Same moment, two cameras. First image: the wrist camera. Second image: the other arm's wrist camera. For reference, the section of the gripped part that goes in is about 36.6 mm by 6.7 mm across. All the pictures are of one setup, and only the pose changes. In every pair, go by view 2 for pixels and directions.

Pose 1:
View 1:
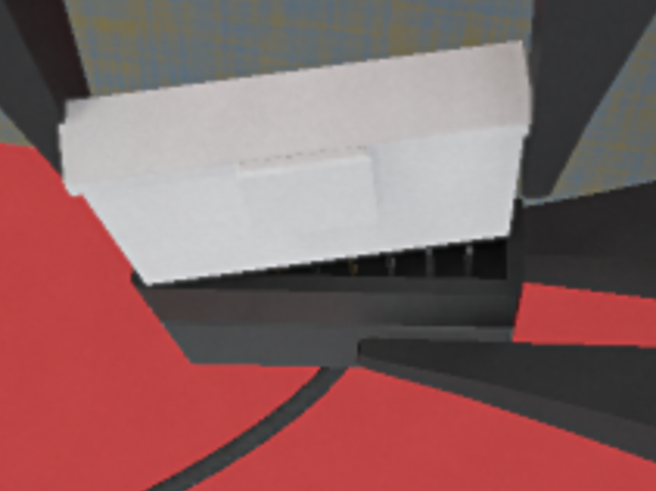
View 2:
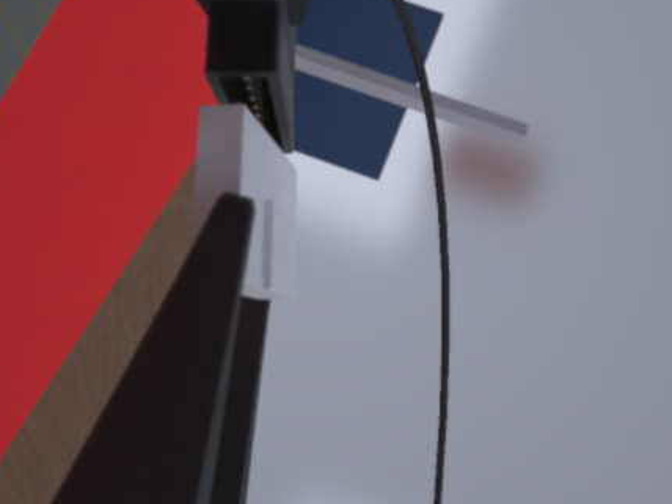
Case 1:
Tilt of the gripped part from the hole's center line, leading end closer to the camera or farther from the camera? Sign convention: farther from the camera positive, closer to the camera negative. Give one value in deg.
0

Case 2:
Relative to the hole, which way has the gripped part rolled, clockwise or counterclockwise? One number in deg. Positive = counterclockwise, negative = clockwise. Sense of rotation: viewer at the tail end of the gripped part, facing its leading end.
+9

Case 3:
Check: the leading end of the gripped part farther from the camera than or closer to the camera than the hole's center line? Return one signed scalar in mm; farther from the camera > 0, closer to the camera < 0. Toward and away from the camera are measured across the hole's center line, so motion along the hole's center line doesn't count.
+0.1

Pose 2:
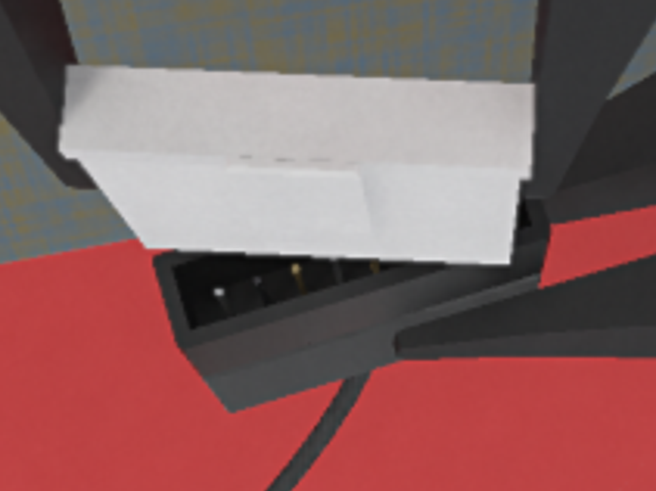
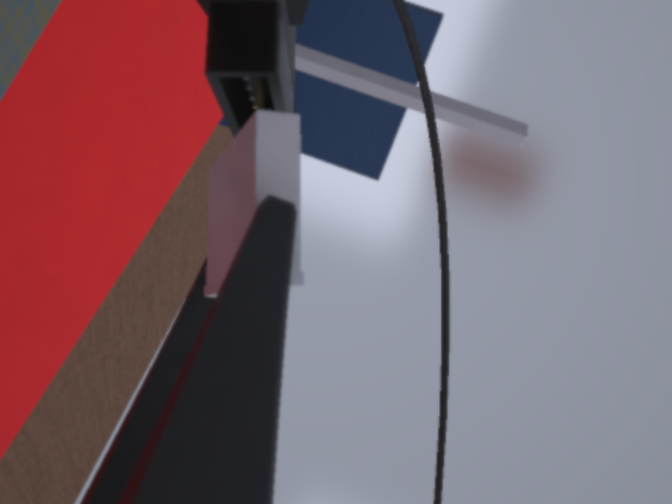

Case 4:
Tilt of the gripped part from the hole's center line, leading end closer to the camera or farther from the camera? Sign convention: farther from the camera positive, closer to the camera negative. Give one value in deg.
-1

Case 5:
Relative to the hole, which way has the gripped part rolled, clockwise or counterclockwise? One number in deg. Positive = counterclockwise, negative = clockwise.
-21

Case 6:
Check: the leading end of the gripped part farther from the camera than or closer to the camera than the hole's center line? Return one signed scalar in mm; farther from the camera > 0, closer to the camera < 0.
+1.8
